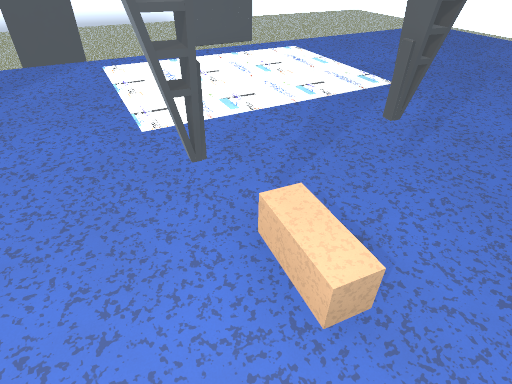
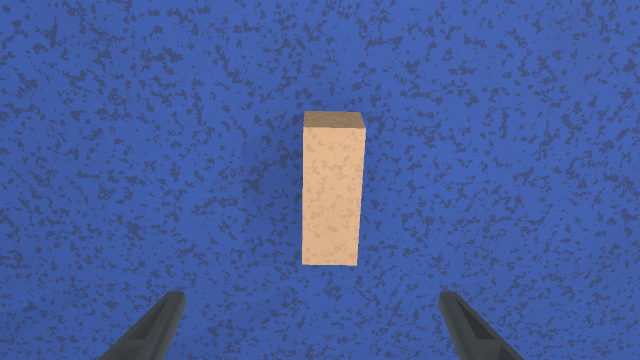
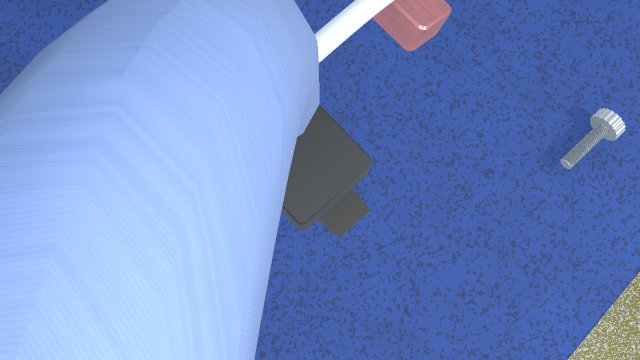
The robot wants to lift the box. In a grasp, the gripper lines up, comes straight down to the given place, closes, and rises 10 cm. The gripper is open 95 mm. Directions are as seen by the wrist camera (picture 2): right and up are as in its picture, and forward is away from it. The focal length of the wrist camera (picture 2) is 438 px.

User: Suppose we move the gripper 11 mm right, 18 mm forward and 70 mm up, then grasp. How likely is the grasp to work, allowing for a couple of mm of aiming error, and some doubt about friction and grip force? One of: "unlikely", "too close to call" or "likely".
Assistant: too close to call
